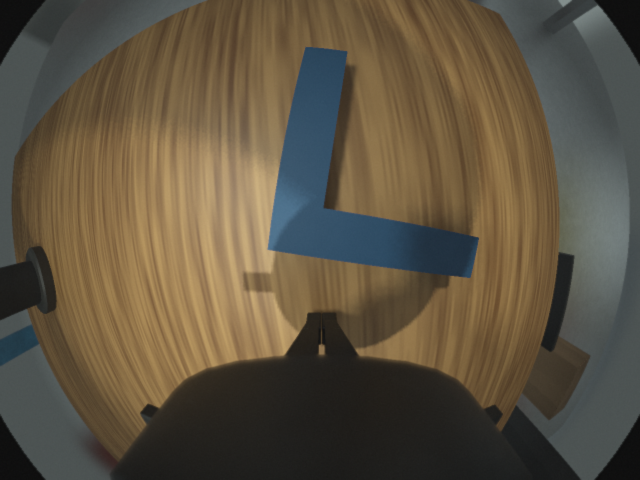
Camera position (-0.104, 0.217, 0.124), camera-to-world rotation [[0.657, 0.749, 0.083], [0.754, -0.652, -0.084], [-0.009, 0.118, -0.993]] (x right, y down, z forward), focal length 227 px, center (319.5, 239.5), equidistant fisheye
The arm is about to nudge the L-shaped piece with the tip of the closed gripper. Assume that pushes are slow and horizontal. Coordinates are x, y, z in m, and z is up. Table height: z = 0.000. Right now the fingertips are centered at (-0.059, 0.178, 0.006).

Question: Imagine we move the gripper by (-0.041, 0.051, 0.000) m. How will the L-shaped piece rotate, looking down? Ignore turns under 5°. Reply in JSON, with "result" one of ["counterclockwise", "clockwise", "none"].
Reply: {"result": "none"}
